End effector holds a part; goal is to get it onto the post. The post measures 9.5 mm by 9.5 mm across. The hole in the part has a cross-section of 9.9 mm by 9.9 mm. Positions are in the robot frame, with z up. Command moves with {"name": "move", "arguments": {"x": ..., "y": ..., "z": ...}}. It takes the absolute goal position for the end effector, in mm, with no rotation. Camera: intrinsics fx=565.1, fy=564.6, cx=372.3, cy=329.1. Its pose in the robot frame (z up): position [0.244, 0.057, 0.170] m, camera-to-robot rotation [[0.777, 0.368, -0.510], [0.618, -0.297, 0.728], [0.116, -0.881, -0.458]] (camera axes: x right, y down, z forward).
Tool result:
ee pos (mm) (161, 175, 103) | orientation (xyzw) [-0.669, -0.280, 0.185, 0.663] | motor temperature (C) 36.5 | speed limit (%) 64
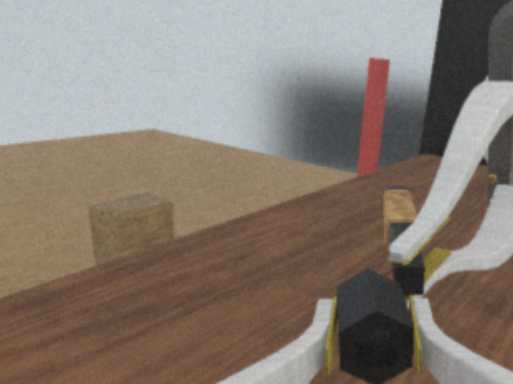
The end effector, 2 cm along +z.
{"name": "move", "arguments": {"x": 161, "y": 175, "z": 123}}
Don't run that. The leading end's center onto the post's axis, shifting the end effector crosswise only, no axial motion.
{"name": "move", "arguments": {"x": 171, "y": 183, "z": 105}}
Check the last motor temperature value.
36.5 C
